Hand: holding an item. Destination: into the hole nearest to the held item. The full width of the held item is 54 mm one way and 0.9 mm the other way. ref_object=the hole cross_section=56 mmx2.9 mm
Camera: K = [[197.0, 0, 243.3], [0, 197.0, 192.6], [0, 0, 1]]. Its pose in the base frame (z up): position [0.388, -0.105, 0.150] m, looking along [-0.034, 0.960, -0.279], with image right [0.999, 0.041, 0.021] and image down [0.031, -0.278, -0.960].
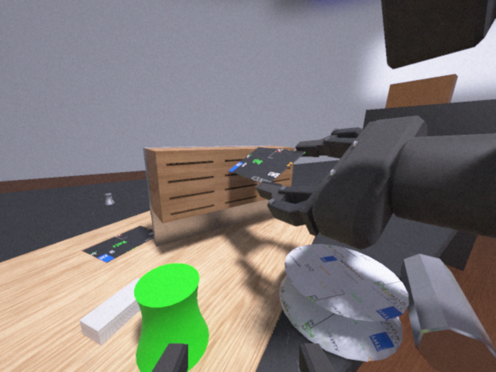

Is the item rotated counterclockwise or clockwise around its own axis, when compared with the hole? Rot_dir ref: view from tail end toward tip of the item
Counterclockwise
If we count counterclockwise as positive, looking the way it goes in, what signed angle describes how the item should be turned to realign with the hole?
-33.5°
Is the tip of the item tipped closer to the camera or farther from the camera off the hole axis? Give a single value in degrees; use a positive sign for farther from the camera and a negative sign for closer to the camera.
+7.5
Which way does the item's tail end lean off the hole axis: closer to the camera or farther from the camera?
Closer
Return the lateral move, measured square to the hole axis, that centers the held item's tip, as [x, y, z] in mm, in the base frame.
[-0.4, -0.3, -1.8]
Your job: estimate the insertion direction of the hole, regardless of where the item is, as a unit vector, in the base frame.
[-0.63, 0.78, 0.00]
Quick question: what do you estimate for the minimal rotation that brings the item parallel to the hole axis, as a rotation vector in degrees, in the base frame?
[0, 0, 8]
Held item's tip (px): (244, 158)
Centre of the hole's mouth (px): (242, 159)
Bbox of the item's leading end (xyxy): [229, 147, 258, 170]
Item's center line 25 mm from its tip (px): (254, 160)
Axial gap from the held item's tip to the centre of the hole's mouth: 3 mm
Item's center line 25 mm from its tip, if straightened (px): (256, 160)
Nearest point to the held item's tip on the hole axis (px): (243, 160)
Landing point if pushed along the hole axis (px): (242, 158)
